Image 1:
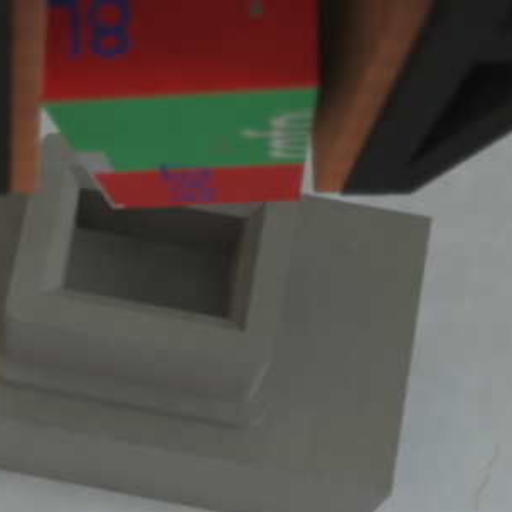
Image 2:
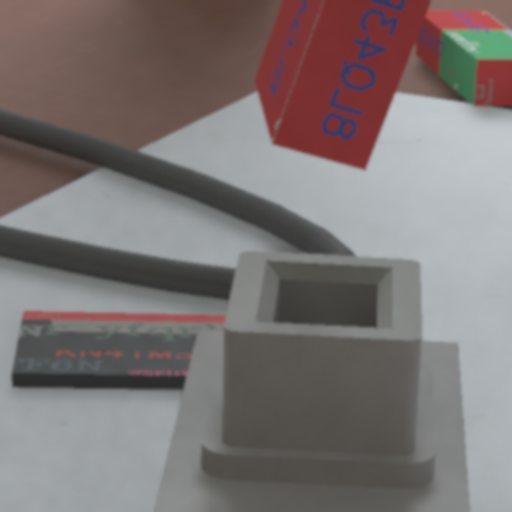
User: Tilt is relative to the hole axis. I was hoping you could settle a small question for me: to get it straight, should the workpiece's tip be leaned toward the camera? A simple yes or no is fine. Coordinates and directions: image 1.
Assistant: Yes

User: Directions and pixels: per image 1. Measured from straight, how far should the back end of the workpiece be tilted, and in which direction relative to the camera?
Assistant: 17.8°, away from the camera

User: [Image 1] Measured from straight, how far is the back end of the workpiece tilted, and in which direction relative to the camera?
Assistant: 17.8°, toward the camera

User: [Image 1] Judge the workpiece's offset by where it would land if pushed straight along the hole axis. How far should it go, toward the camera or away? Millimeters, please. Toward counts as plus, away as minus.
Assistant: +3 mm

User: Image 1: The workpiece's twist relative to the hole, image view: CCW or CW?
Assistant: CCW

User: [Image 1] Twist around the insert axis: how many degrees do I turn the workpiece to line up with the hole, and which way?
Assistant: 11.3°, clockwise

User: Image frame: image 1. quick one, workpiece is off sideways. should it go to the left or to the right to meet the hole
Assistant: to the left

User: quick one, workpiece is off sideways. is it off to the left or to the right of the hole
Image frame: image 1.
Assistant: to the right

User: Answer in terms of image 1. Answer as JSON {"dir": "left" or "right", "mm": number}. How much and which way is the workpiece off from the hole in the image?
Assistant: {"dir": "right", "mm": 2}

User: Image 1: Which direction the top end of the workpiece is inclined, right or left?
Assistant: It is inclined to the left.
